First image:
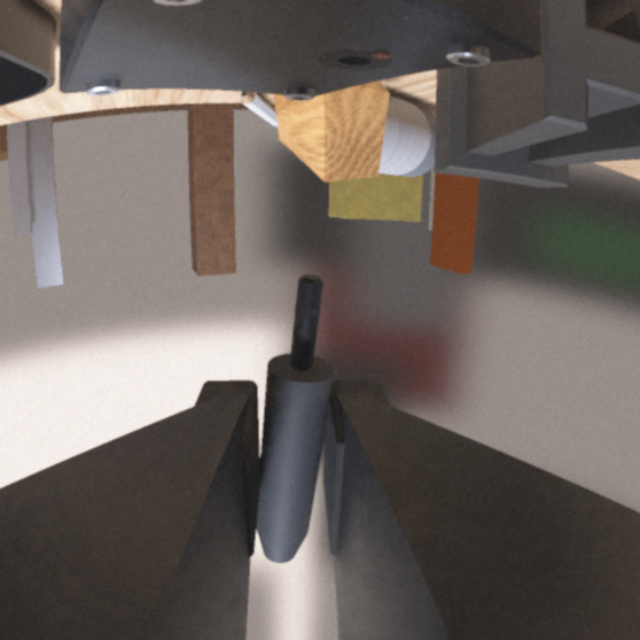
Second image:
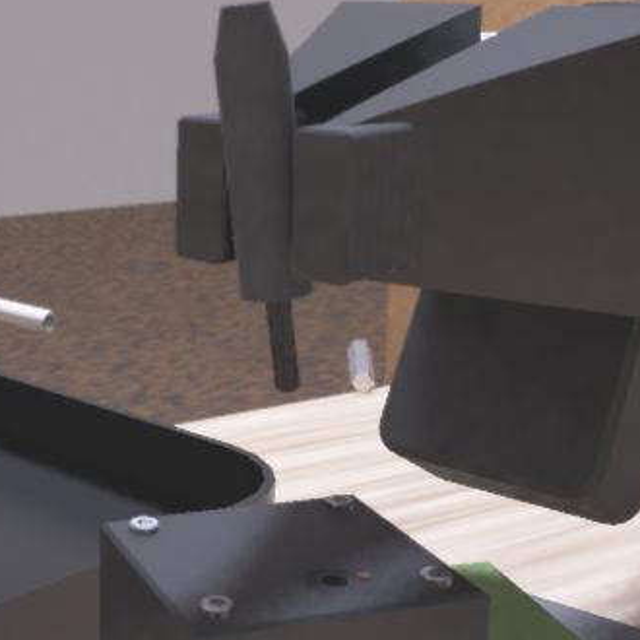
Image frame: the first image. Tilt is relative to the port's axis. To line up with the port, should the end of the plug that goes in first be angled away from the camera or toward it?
away

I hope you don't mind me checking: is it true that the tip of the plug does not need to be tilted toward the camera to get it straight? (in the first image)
Yes

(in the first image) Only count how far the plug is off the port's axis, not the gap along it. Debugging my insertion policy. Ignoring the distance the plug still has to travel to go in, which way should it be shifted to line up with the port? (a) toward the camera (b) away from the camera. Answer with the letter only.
a

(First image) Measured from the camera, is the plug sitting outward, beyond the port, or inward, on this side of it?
Outward

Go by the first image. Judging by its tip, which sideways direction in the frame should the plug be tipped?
Left

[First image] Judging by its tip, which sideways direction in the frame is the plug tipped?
Right

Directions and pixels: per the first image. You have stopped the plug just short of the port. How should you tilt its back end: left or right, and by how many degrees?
Right, 5.6°

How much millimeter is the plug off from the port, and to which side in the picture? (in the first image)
5 mm to the left
